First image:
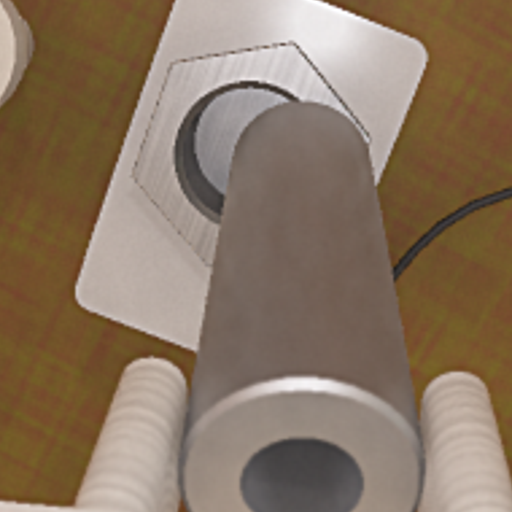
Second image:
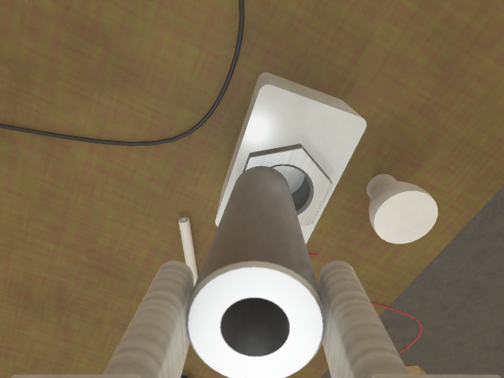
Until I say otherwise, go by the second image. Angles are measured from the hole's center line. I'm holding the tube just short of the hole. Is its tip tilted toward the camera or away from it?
Away from the camera.
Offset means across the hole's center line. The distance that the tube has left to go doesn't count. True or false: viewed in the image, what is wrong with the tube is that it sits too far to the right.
False
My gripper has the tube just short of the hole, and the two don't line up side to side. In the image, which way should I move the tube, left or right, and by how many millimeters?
Right, 13.2 mm
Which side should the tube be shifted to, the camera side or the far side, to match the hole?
The far side, 2.8 mm.
